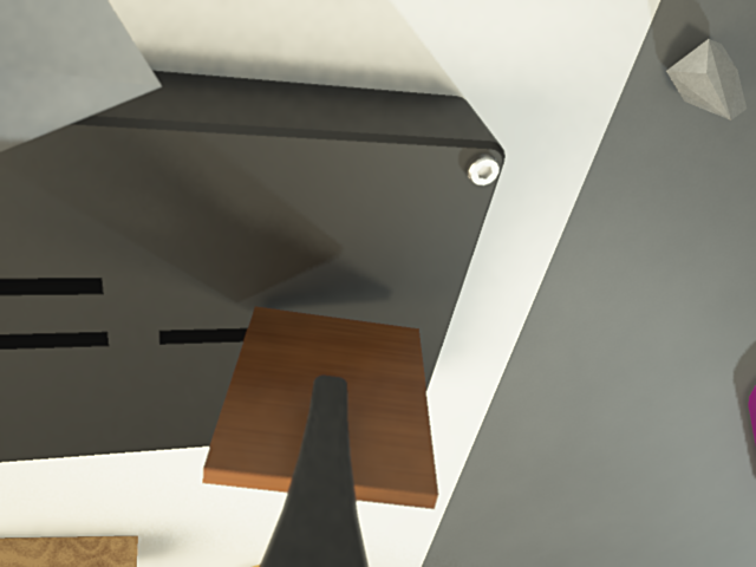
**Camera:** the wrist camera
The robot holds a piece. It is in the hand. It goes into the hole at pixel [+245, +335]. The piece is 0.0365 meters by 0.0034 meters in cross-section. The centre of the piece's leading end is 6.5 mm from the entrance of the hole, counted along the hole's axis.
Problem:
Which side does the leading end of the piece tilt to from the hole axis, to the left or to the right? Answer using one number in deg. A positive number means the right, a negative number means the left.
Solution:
11.7

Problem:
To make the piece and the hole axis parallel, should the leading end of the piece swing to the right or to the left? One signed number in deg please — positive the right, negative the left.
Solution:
-11.7

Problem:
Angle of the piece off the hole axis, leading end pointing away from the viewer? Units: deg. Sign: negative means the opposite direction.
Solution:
14.1

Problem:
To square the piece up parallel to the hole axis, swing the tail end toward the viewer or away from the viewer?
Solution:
away

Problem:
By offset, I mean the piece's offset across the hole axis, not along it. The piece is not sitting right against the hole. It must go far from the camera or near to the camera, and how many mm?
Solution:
Far from the camera, by 4.5 mm.

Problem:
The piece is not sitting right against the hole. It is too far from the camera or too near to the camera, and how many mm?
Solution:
Too near to the camera, by 4.5 mm.

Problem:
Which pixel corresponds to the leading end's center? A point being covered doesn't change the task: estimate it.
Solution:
[336, 323]

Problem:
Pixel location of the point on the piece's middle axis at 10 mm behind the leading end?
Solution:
[334, 348]

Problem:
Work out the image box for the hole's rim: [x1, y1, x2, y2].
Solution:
[158, 325, 327, 344]

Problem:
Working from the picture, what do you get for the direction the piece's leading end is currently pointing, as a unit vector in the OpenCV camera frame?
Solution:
[-0.01, -0.46, 0.89]

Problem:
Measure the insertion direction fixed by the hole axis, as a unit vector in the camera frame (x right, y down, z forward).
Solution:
[-0.23, -0.64, 0.74]

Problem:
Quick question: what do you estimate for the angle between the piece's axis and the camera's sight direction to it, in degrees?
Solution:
31.3

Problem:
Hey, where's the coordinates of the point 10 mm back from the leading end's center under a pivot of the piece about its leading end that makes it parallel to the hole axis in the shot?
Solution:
[345, 356]

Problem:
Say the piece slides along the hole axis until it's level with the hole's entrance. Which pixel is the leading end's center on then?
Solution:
[331, 304]

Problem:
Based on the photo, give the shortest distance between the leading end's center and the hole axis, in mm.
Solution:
21.0
